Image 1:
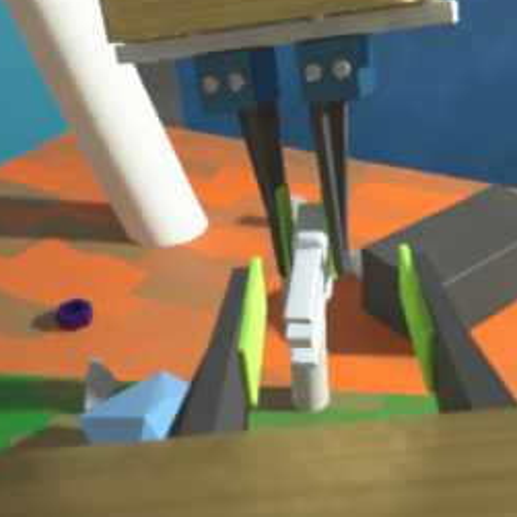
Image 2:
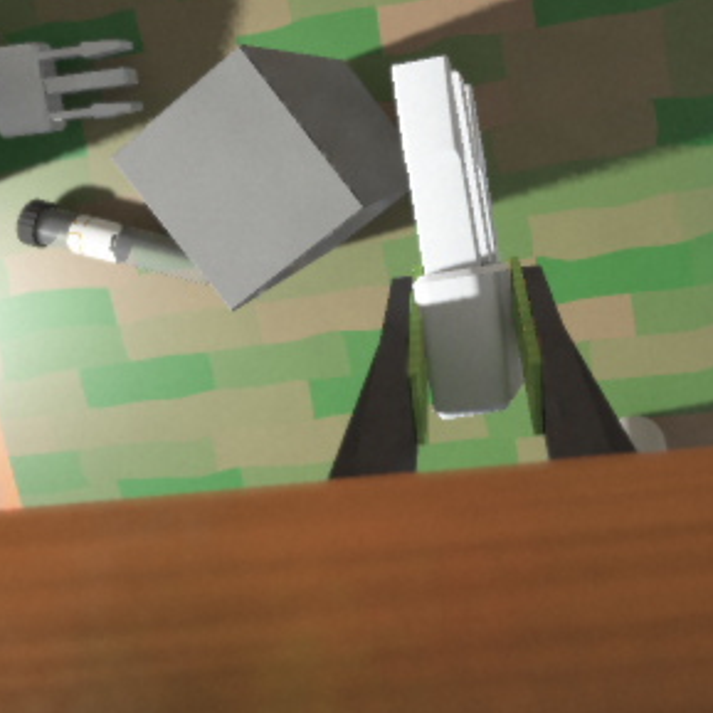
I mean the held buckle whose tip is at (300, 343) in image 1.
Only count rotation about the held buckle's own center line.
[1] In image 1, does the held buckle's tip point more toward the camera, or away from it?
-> Toward

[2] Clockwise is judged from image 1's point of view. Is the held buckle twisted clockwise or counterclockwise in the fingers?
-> Clockwise
